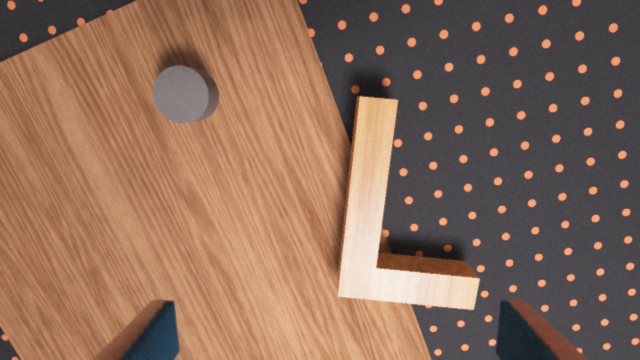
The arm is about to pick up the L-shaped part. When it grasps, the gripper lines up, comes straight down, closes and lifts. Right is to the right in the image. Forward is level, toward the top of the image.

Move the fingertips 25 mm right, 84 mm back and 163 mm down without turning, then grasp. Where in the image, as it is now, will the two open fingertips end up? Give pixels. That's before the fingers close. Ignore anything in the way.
(309, 298) and (425, 298)

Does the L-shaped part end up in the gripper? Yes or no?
No

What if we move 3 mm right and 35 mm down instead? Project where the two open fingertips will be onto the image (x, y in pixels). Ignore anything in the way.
(224, 268) and (463, 267)

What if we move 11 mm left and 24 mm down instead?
(174, 282) and (433, 282)
